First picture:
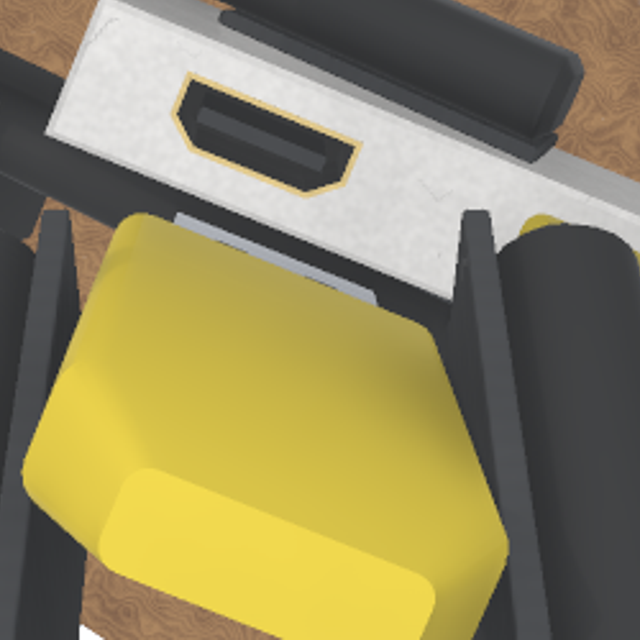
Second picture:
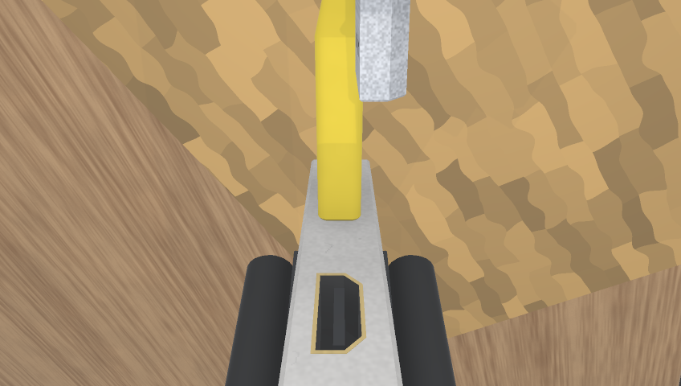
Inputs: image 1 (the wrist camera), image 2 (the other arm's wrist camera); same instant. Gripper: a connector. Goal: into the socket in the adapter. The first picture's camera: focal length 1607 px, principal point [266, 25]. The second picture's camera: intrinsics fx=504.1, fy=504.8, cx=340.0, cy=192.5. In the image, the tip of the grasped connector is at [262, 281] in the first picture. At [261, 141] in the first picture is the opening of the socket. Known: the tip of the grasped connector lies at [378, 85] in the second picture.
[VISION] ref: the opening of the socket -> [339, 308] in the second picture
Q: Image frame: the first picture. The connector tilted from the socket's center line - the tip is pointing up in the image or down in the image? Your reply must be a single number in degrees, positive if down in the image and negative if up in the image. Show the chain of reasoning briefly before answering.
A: Tip at [262, 281]
30 mm back along its center line: [265, 443]
If it were straight, that would be at [261, 449]
The difference has a component of 5.1 px up in the image
At about 20.26 px/mm, that's 5.1 / 20.26 = 0.3 mm
Its rear end leans asin(0.3 / 30) = 1° that way, so its tip points down in the image
Final answer: 1
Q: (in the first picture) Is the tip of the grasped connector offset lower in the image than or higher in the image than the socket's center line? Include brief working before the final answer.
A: Tip at [262, 281], socket at [261, 141]
Gap along the axis ≈ 26.8 mm
Pushed straight in, it lands at [263, 195]
Its miss has a component of 54.4 px down in the image
Scale that way ≈ 11.91 px/mm
Offset = 54.4 / 11.91 = 4.6 mm
Final answer: lower
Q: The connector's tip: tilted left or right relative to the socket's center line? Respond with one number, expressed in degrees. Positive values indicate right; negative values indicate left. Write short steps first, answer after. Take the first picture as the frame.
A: Tip at [262, 281]
30 mm back along its center line: [265, 443]
If it were straight, that would be at [261, 449]
The difference has a component of 3.8 px right
At about 20.98 px/mm, that's 3.8 / 20.98 = 0.2 mm
Its rear end leans asin(0.2 / 30) = 0° that way
Final answer: 0
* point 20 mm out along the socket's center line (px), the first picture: [260, 192]
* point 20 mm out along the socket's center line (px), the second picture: [338, 154]
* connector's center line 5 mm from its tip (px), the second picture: [379, 35]
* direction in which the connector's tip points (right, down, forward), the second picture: [0.01, 0.91, 0.41]
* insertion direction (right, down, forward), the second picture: [0.00, 0.91, 0.41]
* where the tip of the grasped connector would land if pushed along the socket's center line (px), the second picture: [372, 299]
